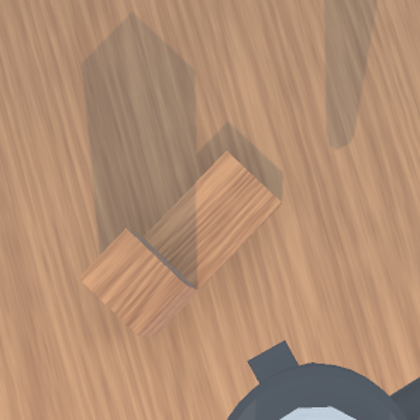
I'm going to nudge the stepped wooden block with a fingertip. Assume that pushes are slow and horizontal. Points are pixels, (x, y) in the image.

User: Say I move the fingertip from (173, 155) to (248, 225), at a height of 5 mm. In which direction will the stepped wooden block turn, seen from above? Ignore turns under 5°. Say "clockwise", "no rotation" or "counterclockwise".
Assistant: clockwise
